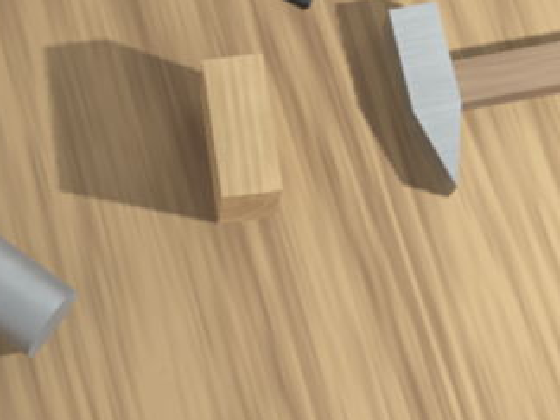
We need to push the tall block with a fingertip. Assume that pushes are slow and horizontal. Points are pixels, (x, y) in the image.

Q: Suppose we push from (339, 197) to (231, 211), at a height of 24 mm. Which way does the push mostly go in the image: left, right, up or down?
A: left

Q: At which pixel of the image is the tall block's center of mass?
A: (239, 141)

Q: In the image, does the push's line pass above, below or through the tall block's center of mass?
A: Below it

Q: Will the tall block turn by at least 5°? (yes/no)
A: yes
